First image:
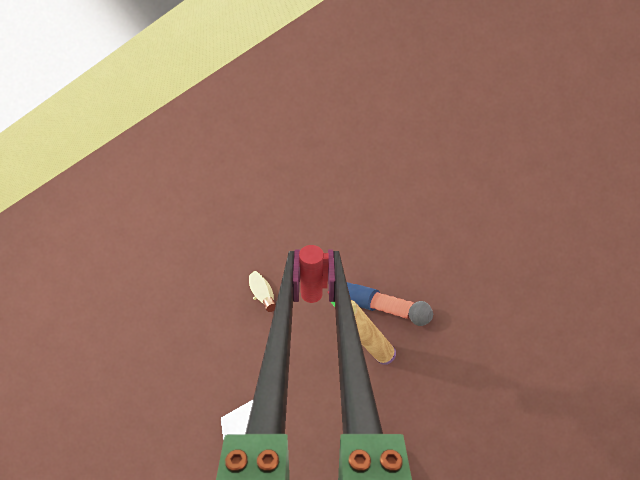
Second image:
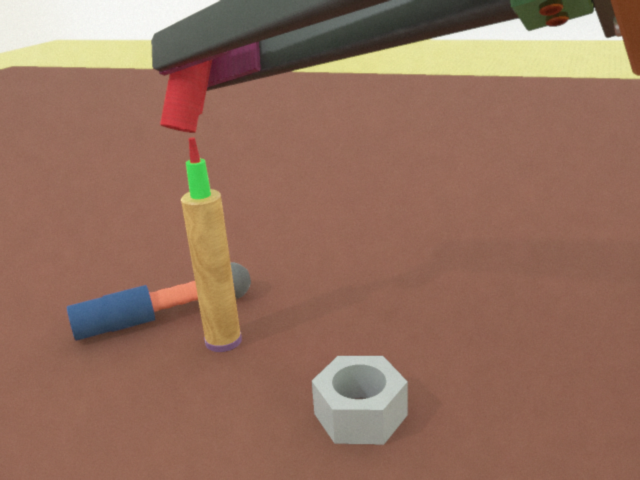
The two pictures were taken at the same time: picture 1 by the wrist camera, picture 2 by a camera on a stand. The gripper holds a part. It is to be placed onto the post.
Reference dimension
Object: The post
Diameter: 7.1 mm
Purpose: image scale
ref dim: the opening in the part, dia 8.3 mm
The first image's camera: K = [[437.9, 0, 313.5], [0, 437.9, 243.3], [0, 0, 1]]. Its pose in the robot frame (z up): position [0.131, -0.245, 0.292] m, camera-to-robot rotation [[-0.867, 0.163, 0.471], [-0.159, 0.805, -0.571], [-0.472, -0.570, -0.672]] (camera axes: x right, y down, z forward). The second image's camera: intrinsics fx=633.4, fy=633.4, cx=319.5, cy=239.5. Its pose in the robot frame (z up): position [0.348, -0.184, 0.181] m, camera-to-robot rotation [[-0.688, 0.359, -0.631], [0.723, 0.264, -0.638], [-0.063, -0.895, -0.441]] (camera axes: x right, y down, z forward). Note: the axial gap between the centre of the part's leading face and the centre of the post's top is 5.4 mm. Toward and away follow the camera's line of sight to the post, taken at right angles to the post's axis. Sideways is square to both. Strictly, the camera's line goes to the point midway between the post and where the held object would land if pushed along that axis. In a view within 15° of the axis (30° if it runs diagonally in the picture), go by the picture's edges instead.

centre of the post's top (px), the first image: (329, 291)
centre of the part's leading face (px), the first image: (311, 294)
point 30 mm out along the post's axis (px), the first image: (300, 260)
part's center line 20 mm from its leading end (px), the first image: (311, 270)
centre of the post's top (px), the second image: (191, 138)
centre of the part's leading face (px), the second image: (177, 129)
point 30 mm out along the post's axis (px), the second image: (176, 43)
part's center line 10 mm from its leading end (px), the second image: (183, 97)
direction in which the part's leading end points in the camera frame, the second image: [-0.19, 0.98, 0.04]
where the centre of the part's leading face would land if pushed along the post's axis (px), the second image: (180, 145)
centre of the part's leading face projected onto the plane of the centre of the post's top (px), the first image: (316, 299)

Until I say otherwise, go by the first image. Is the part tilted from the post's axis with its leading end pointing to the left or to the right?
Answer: left

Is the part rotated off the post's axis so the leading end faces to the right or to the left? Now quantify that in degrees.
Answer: left, 23°

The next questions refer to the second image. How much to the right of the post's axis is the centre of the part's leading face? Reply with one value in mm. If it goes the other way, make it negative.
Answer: -3.9

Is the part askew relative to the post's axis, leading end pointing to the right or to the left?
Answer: left

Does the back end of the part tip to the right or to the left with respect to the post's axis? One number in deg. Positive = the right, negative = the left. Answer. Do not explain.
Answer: 20
